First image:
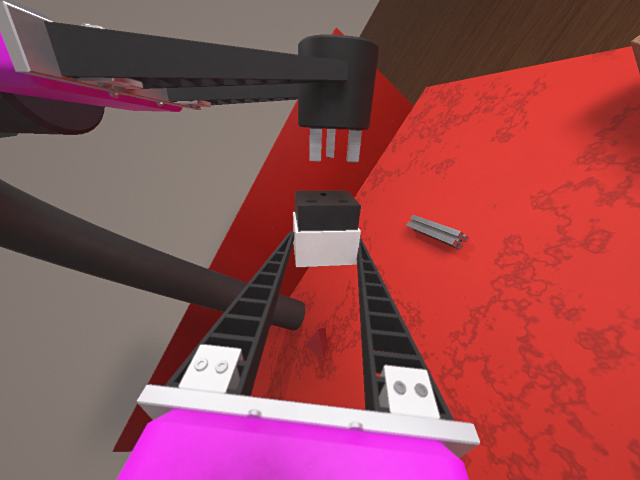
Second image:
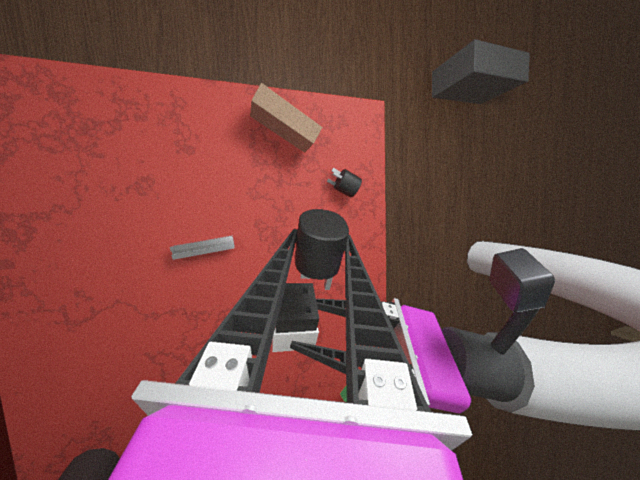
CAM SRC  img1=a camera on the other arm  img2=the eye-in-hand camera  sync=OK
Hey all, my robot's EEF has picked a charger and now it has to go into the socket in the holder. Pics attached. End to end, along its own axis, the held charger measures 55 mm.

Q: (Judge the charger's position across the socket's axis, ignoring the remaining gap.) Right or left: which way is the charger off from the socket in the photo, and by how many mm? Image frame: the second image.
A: Right, 12 mm

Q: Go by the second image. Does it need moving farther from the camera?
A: No.

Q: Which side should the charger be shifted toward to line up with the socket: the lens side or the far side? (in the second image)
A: the lens side
